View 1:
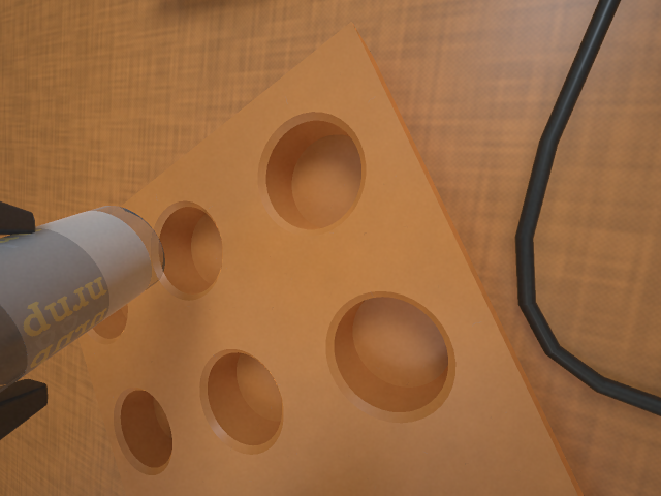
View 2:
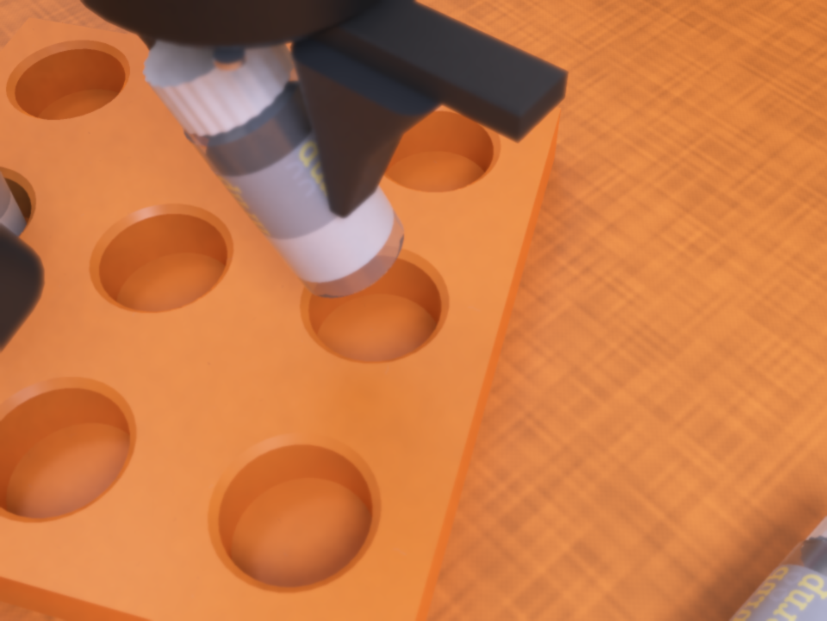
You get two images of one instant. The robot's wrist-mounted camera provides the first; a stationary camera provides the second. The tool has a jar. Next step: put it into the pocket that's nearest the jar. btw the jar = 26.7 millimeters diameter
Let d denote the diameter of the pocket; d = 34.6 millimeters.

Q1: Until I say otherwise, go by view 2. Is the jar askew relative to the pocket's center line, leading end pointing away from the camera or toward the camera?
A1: toward
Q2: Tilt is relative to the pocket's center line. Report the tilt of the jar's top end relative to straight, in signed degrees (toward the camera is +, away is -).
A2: -5.5°
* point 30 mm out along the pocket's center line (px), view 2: [367, 222]
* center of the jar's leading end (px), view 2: [354, 256]
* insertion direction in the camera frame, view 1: [0.41, -0.05, 0.91]
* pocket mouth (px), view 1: [184, 251]
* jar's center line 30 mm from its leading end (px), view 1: [25, 297]
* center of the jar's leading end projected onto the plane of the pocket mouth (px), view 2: [362, 326]
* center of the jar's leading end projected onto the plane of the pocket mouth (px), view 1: [199, 243]
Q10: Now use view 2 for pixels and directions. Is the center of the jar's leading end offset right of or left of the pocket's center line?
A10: left
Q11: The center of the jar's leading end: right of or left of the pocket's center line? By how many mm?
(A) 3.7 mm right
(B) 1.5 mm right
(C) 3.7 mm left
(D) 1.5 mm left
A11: C
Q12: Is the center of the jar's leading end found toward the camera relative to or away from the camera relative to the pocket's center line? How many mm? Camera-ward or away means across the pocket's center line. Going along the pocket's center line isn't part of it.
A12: toward, 7.6 mm
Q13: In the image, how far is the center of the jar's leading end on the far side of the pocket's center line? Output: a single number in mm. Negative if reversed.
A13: -7.6
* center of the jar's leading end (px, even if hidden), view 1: [128, 247]
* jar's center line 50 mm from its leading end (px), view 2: [240, 94]
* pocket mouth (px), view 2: [374, 301]
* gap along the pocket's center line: 27.4 mm
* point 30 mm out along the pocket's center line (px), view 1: [103, 256]
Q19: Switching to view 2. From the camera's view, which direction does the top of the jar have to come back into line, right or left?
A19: Right
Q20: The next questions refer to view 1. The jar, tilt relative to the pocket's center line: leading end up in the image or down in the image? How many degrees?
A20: up, 19.6°
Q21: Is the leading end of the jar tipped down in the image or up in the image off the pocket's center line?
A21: up
